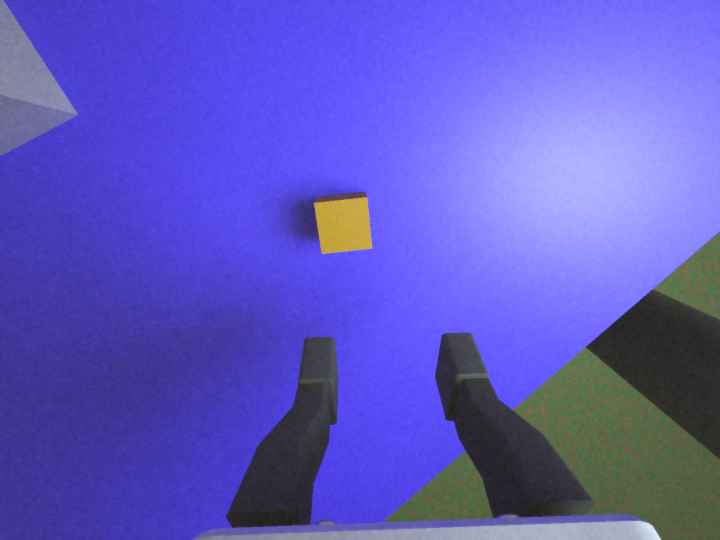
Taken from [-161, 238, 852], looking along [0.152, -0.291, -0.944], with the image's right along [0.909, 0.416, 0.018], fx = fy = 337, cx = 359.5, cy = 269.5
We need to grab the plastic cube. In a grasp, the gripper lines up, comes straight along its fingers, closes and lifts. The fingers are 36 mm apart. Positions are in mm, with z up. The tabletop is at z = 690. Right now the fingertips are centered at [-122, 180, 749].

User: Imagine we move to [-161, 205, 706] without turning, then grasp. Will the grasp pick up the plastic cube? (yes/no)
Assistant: no
